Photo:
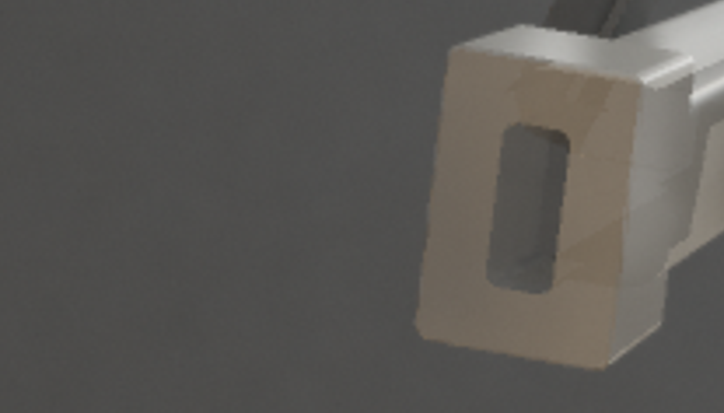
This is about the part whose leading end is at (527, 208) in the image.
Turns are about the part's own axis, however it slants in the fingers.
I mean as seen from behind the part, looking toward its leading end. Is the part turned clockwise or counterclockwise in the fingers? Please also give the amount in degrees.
13 degrees clockwise
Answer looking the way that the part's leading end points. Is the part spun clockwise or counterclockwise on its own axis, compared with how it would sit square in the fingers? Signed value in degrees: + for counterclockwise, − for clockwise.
-13
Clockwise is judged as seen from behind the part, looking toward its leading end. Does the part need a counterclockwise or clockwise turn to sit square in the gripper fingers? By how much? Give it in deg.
13 degrees counterclockwise
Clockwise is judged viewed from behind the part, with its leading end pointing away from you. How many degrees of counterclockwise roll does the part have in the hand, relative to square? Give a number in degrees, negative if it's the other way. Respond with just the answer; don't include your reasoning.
-13
